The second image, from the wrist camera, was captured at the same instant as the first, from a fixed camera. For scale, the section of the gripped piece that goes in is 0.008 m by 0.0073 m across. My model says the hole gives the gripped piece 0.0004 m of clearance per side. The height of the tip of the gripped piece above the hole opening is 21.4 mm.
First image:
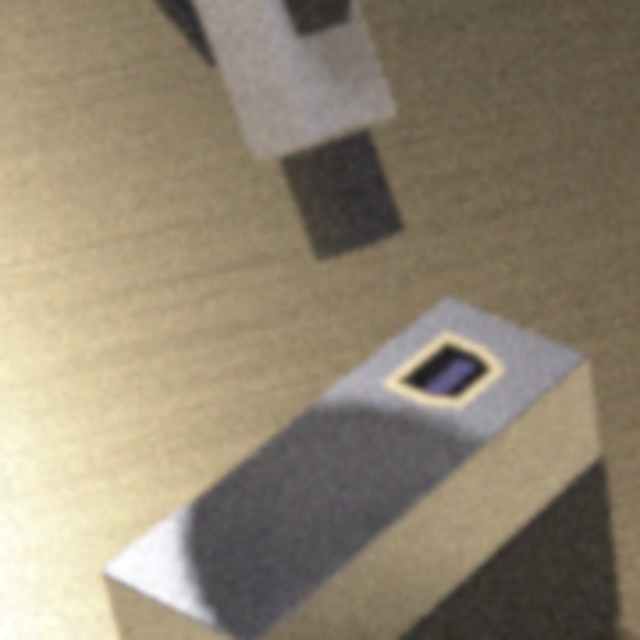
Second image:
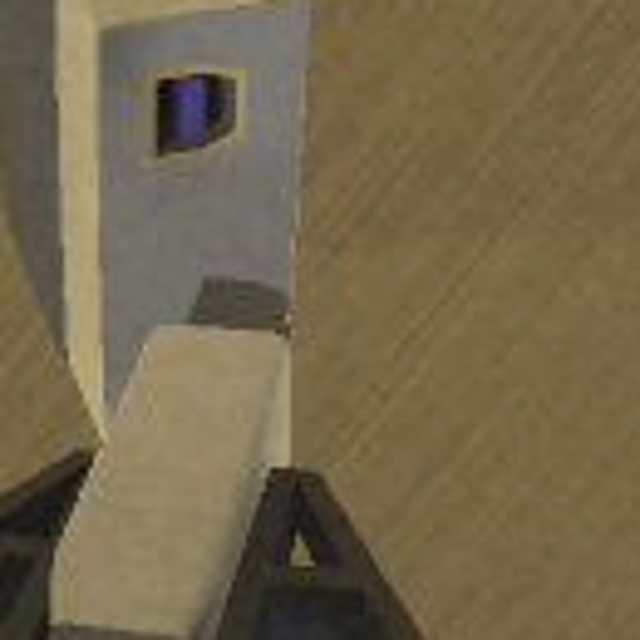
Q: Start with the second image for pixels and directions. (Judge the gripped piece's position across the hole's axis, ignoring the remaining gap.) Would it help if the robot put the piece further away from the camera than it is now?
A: No

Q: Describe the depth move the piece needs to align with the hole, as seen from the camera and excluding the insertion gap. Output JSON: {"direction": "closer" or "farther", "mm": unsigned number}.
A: {"direction": "closer", "mm": 5.3}

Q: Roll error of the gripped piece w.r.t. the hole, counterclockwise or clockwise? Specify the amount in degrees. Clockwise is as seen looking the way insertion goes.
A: 1° counterclockwise

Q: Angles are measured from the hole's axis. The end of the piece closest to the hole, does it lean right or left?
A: It leans right.

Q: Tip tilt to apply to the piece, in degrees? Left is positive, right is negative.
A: +22°

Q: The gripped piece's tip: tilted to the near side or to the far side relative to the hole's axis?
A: far side

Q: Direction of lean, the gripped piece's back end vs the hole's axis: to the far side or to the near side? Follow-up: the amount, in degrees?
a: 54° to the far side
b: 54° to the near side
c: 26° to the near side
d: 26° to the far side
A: c

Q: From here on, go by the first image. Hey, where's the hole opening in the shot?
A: [448, 373]

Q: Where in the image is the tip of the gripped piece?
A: [365, 245]

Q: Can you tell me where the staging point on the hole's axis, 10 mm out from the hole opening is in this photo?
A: [438, 303]

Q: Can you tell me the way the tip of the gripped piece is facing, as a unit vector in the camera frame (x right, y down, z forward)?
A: [0.31, 0.94, 0.13]

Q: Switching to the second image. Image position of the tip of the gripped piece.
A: [248, 319]

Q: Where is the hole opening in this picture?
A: [195, 112]

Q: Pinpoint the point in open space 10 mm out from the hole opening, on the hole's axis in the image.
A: [231, 174]

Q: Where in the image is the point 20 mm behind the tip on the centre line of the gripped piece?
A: [204, 445]

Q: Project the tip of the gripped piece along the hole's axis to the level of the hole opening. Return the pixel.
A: [170, 174]

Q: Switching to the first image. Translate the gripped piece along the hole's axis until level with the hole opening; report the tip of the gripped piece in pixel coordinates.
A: [391, 399]
